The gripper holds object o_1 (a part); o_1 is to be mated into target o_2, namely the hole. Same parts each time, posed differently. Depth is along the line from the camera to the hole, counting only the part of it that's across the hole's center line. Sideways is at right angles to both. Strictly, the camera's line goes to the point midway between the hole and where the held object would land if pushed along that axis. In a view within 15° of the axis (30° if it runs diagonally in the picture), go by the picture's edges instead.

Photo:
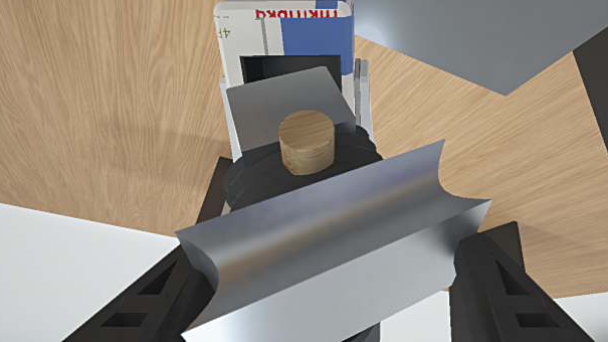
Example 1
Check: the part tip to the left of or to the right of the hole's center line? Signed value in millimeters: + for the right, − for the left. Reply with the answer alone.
-2.9
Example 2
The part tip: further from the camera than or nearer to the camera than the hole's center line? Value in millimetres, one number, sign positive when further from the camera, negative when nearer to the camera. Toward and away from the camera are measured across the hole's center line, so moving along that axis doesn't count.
-5.6
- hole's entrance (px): (294, 100)

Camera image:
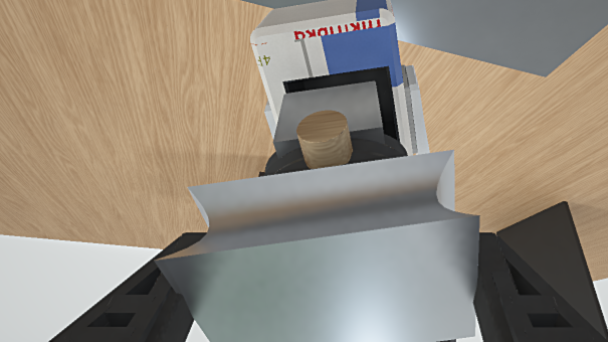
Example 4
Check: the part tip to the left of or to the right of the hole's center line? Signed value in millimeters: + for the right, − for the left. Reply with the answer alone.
-2.6
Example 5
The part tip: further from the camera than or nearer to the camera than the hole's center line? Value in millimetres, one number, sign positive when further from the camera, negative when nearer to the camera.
-0.3
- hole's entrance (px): (345, 119)

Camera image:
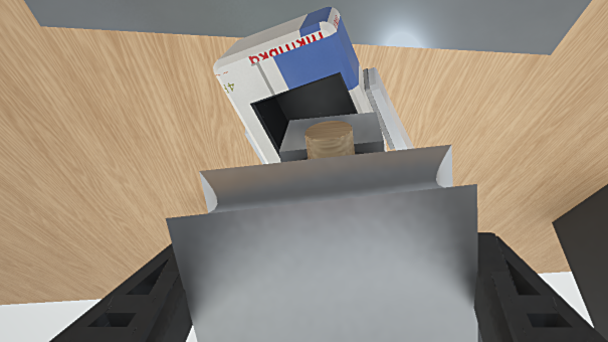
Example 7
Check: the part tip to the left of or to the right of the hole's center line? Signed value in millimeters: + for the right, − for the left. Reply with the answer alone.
10.0
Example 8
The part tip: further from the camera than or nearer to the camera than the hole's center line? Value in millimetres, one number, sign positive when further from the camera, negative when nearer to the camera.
2.2
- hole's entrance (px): (313, 128)

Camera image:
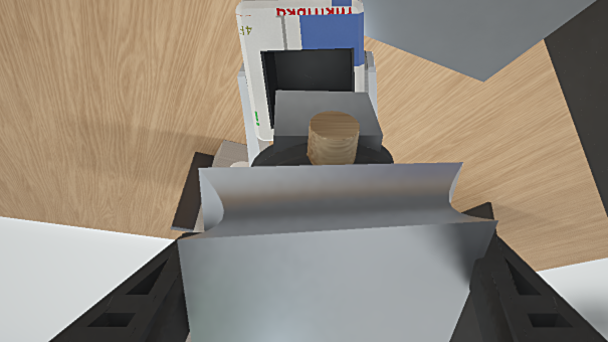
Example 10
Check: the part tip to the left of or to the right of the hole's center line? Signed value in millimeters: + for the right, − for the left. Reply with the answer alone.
4.5
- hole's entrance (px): (310, 90)

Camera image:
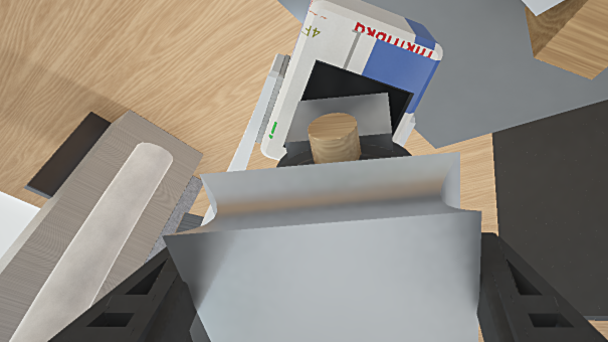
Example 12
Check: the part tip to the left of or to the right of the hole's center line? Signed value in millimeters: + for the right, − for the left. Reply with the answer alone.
0.2
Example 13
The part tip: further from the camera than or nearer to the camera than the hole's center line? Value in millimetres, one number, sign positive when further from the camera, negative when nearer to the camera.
3.3
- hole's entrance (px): (347, 120)
